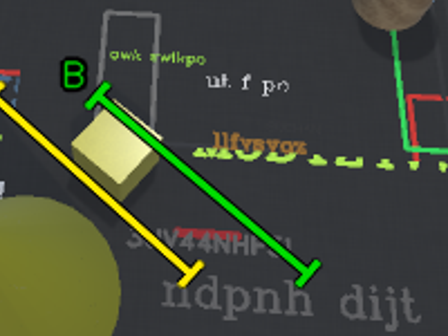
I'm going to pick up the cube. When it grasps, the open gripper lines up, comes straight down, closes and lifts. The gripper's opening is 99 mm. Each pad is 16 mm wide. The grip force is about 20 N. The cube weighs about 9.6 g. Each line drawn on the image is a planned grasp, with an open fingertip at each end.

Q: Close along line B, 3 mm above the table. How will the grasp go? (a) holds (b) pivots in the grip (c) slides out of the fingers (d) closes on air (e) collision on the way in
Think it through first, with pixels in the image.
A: Open fingertips: [97, 95] and [307, 273]
Way in: clear.
The fingers overlap it by 19 mm from their tips.
They meet a corner or a slope.
That's too steep for friction to hold.
Answer: c
